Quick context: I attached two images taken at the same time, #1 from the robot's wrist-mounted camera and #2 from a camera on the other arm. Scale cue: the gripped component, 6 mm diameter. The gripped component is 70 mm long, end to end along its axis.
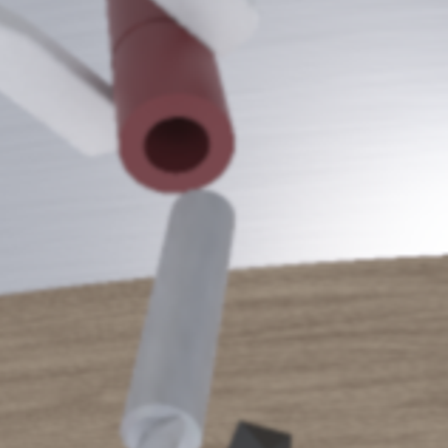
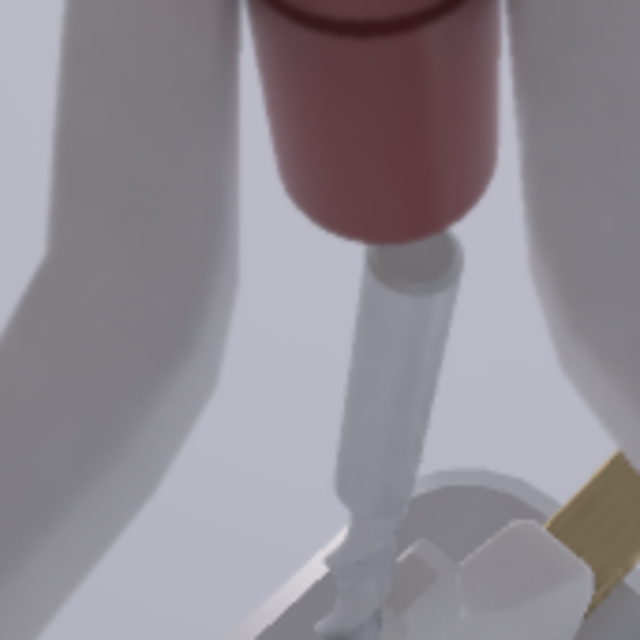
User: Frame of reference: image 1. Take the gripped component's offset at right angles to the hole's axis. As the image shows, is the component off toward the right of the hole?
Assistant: Yes
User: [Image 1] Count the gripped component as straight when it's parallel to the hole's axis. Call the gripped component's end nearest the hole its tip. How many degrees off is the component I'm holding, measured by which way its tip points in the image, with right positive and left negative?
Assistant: 11°
